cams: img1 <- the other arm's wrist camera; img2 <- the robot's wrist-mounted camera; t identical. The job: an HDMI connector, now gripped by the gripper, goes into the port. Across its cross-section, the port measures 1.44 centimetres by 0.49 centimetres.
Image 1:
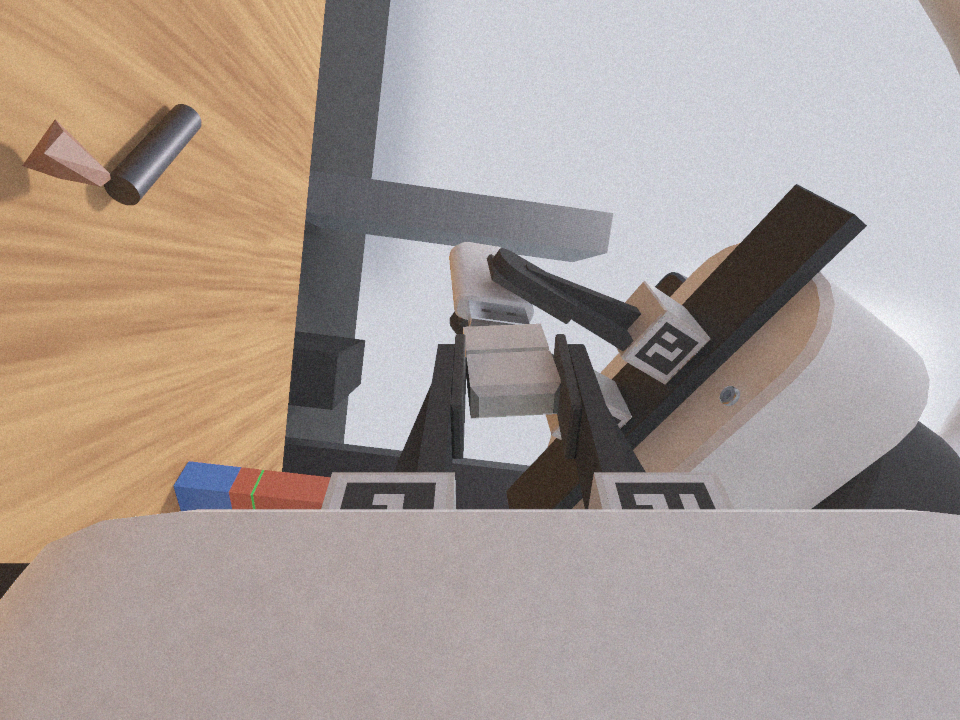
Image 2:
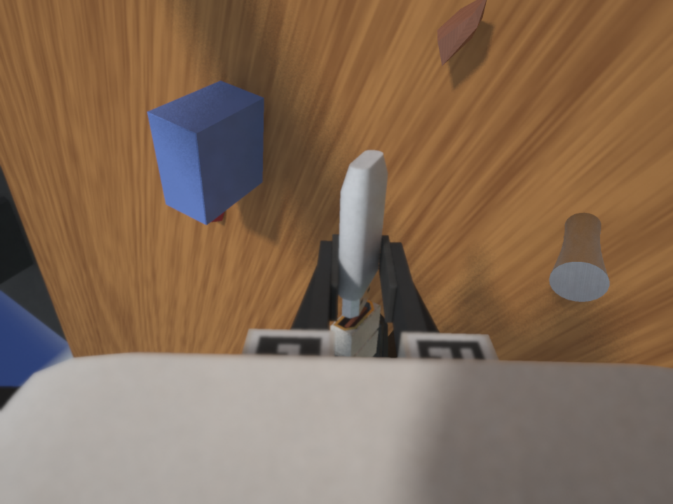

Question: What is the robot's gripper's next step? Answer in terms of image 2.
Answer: Turn the HDMI connector 12° clockwise, as seen from its back end. Then push it straight in.
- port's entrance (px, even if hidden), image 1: (501, 339)
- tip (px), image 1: (498, 329)
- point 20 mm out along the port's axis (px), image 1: (492, 298)
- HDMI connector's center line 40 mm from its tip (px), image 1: (483, 260)
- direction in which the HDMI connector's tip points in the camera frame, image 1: [0.09, 0.55, -0.83]
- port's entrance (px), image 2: (356, 314)
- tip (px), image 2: (357, 304)
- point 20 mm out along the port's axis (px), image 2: (359, 262)
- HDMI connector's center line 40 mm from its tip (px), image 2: (365, 184)
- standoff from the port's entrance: 4.3 mm
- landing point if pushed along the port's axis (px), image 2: (356, 314)
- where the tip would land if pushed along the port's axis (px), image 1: (501, 339)
